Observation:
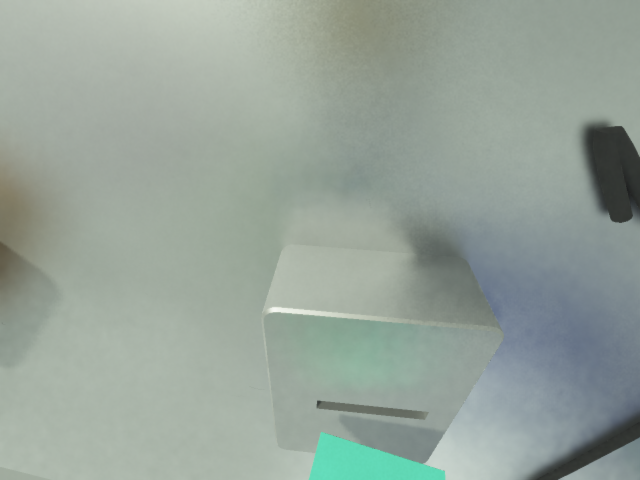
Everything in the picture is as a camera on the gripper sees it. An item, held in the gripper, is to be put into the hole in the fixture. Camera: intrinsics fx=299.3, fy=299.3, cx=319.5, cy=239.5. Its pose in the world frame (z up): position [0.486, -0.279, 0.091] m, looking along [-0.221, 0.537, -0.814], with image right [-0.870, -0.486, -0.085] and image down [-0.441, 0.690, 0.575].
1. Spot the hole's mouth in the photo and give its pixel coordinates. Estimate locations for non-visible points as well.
[371, 410]
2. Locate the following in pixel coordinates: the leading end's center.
[379, 453]
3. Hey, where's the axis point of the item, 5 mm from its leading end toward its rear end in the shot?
[377, 470]
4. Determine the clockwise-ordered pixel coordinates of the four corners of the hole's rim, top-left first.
[316, 400], [429, 412], [425, 419], [316, 408]
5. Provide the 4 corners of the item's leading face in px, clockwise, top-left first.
[321, 431], [445, 470], [440, 477], [321, 438]
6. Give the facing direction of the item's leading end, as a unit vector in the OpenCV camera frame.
[0.28, -0.55, 0.79]
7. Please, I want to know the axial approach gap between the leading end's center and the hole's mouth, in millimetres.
14.7 mm
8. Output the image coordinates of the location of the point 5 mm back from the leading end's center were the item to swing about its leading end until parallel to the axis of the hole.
[380, 470]
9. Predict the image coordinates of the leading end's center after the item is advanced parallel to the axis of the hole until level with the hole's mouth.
[376, 409]
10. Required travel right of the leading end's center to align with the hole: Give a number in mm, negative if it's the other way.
-1.9
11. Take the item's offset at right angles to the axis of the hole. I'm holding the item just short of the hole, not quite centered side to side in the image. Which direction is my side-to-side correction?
Leftward.
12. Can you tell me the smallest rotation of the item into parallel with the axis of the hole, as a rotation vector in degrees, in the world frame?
[5, -10, 0]
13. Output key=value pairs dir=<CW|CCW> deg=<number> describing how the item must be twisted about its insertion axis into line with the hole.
dir=CW deg=2
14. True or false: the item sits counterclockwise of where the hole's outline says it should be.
True.
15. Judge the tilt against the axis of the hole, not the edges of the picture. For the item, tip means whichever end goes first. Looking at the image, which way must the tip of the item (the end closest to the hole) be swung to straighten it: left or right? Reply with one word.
left
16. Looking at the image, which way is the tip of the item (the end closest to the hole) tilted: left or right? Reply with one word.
right
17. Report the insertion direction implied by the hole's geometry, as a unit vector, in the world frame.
[0.00, 0.00, -1.00]
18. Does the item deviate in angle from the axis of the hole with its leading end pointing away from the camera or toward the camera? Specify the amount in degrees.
away, 2 deg
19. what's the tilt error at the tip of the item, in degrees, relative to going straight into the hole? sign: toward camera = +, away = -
-2°
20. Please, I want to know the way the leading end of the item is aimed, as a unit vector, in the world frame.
[-0.17, -0.09, -0.98]
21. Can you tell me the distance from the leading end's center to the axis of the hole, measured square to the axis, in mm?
2.0 mm
